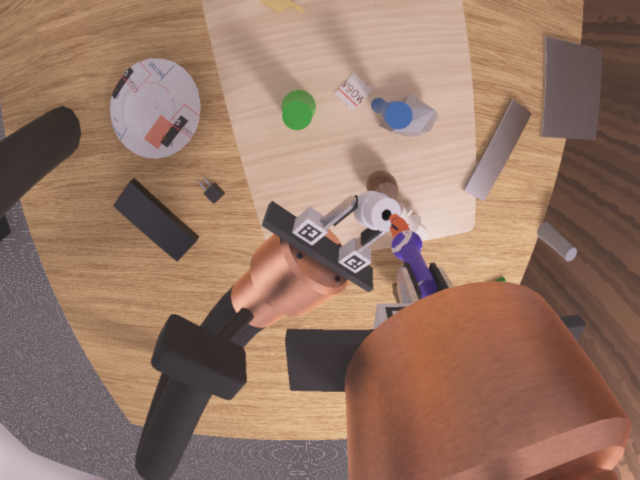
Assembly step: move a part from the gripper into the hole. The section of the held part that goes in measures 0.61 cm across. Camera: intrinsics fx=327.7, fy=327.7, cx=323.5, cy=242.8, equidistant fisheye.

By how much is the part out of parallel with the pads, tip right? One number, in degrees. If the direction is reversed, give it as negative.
0
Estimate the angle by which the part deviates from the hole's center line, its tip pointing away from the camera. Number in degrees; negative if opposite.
14
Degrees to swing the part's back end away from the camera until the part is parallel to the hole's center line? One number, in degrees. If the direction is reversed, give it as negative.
14
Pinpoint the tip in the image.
(394, 218)
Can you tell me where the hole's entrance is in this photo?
(386, 215)
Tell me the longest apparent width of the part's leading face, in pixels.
11 px
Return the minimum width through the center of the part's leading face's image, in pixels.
10 px
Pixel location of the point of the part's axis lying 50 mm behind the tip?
(414, 263)
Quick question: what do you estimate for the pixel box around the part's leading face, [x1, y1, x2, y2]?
[389, 213, 399, 223]
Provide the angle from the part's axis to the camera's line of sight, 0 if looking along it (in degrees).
25°
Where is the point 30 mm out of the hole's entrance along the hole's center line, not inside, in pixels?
(414, 226)
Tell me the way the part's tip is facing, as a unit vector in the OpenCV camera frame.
[0.01, -0.46, 0.89]
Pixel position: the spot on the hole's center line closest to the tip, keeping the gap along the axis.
(394, 218)
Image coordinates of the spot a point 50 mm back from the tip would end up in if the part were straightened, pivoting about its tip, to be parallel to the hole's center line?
(450, 241)
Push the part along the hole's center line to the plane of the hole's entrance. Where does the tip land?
(386, 215)
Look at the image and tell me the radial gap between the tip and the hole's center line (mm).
0.1 mm
